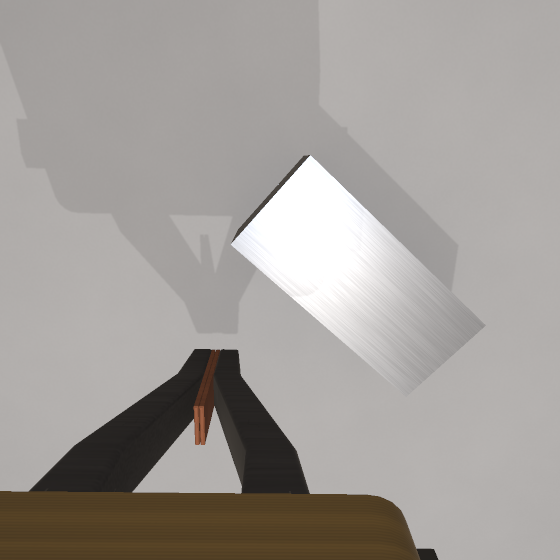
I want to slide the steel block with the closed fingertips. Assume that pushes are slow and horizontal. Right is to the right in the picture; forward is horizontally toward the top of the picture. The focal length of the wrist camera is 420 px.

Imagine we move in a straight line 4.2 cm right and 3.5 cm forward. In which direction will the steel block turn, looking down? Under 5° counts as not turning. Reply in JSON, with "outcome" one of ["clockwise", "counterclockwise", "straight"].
{"outcome": "clockwise"}
